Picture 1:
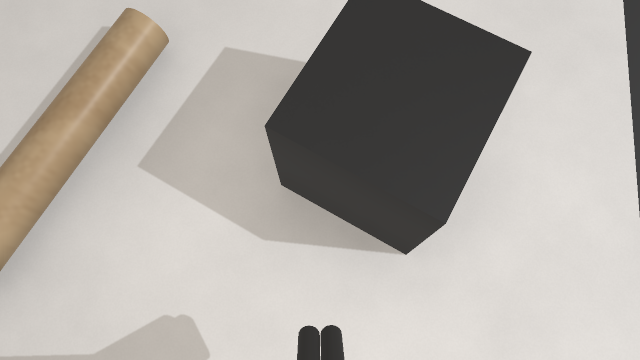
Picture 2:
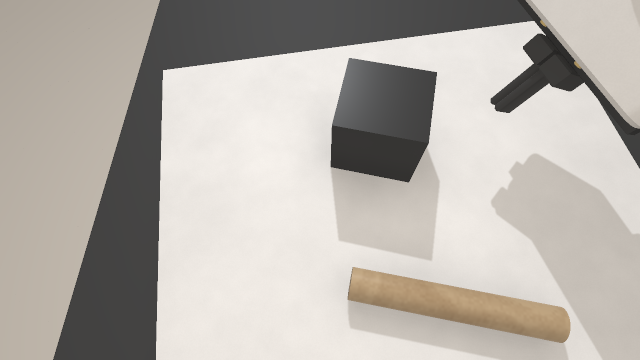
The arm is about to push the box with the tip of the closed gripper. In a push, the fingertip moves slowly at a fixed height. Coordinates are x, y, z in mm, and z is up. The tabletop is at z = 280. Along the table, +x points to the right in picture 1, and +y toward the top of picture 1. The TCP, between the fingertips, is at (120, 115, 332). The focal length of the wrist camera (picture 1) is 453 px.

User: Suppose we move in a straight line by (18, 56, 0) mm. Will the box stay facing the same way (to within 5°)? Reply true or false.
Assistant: true

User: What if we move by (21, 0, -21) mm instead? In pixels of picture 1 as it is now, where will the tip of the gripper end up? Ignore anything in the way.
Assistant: (383, 346)

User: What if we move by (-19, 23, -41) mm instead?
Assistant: (270, 279)

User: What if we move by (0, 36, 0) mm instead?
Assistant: (320, 224)
